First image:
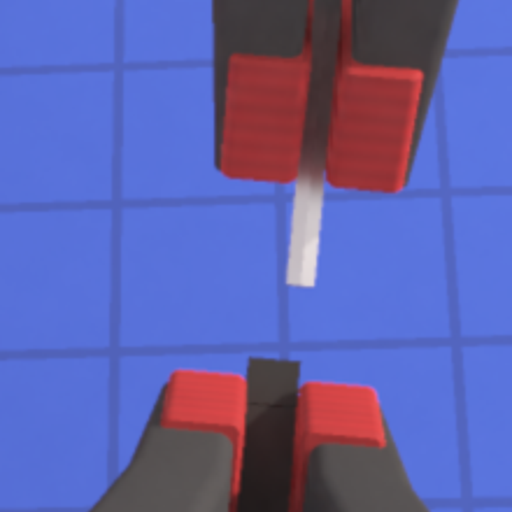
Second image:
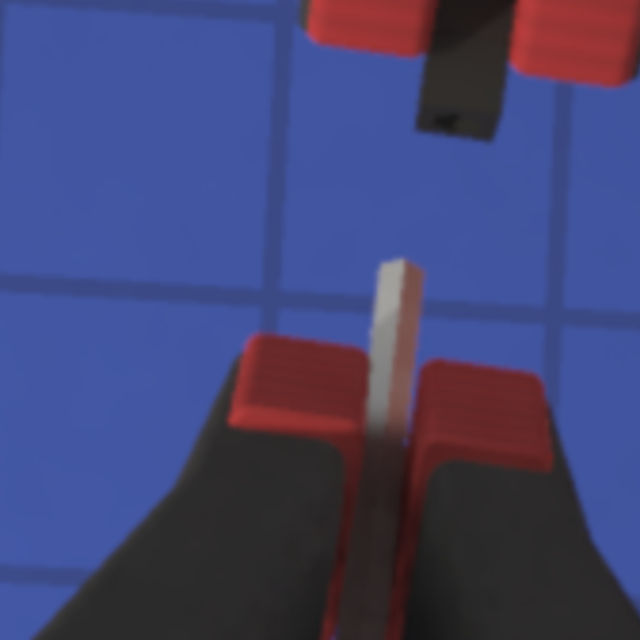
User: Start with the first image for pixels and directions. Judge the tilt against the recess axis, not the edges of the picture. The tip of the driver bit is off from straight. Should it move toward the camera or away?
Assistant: toward

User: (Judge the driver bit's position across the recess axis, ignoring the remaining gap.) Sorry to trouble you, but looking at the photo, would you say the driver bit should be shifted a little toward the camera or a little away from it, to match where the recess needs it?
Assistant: toward

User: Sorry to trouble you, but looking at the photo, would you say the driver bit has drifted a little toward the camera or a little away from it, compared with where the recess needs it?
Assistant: away

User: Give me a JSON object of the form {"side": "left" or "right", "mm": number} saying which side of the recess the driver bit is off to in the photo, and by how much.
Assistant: {"side": "right", "mm": 2.5}

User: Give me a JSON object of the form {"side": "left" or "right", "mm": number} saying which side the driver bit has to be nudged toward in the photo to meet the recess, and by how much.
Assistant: {"side": "left", "mm": 2.5}

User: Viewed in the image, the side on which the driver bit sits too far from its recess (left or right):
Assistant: Right
